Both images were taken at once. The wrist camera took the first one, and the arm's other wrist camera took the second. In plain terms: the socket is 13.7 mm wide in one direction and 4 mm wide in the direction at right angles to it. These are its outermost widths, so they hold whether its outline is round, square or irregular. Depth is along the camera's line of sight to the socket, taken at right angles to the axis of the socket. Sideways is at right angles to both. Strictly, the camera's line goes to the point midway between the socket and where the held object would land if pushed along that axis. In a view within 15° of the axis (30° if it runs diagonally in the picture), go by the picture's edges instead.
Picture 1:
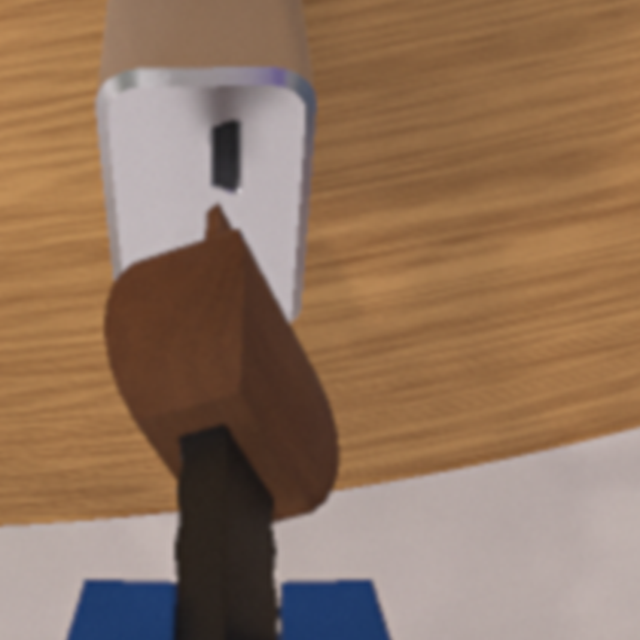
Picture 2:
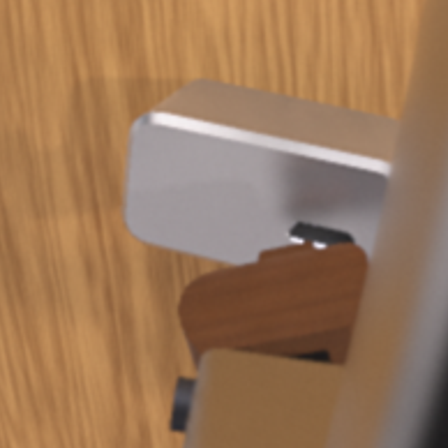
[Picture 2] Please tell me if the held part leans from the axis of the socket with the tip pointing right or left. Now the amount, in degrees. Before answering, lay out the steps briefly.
Tip at [286, 250]
30 mm back along its center line: [284, 332]
If it were straight, that would be at [247, 329]
The difference has a component of 34.9 px right
At about 6.44 px/mm, that's 34.9 / 6.44 = 5.4 mm
Its rear end leans asin(5.4 / 30) = 10° that way, so its tip points left
So: Left, 10°

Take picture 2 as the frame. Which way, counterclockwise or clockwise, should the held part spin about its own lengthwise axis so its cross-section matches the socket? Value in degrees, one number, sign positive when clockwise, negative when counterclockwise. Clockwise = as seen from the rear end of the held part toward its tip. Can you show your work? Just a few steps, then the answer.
Across its tip, its midline runs from [258, 257] to [315, 244]
Matched to the socket, that would run from [257, 246] to [315, 255]
So it's rolled about 23° counterclockwise
So: 23

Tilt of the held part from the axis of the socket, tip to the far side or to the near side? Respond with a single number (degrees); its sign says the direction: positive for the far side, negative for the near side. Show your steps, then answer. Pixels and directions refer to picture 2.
Tip at [286, 250]
30 mm back along its center line: [284, 332]
If it were straight, that would be at [247, 329]
The difference has a component of 11.1 px to the near side
At about 5.39 px/mm, that's 11.1 / 5.39 = 2.1 mm
Its rear end leans asin(2.1 / 30) = 4° that way, so its tip points to the far side
So: 4
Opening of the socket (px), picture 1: [226, 157]
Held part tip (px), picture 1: [227, 236]
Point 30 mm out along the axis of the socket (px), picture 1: [232, 330]
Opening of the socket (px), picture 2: [322, 236]
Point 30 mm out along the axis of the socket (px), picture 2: [293, 307]
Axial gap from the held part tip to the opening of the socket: 9.9 mm
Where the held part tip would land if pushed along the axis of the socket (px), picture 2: [296, 230]
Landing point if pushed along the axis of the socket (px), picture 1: [225, 184]

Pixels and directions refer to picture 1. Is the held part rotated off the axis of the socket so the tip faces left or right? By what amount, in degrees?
Right, 1°

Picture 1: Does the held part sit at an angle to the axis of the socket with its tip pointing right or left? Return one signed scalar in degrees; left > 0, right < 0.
-1

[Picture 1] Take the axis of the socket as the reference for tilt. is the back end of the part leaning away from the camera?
no
